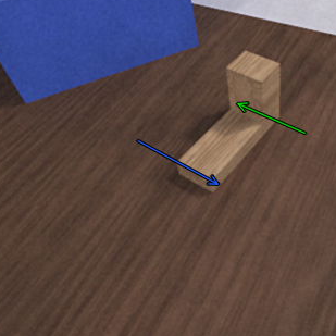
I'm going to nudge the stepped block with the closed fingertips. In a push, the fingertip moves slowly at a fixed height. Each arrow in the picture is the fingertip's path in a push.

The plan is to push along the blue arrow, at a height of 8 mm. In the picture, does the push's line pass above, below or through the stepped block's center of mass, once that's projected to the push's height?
Below it

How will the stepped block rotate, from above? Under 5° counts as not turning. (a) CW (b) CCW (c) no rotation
b
